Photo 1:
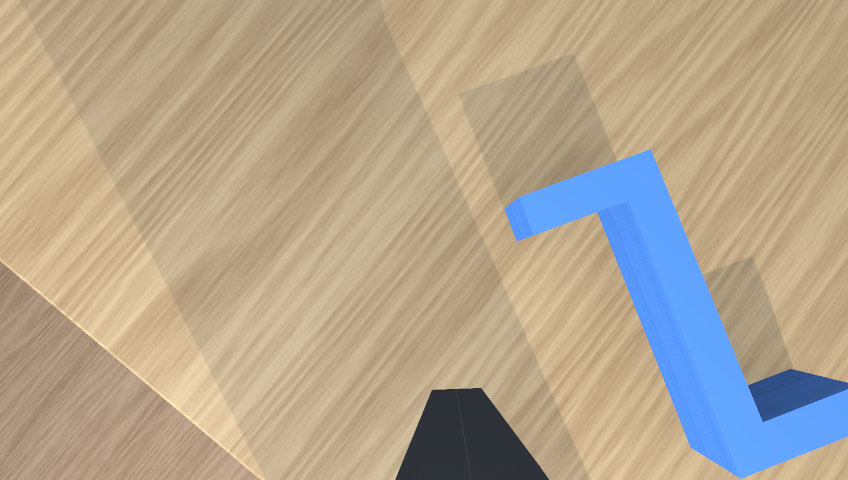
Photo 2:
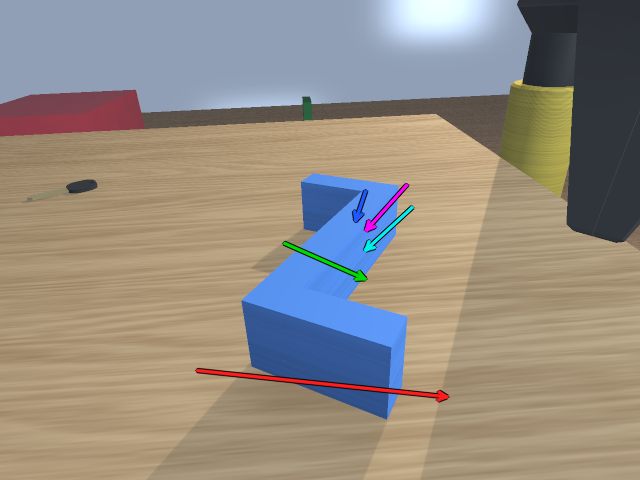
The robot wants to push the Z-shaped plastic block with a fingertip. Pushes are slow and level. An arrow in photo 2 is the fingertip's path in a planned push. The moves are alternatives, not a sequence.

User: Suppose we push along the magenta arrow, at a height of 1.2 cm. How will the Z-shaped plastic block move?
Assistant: It slides along with almost no turn.

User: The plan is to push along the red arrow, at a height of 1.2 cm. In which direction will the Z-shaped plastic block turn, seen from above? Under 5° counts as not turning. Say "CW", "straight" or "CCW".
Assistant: CCW
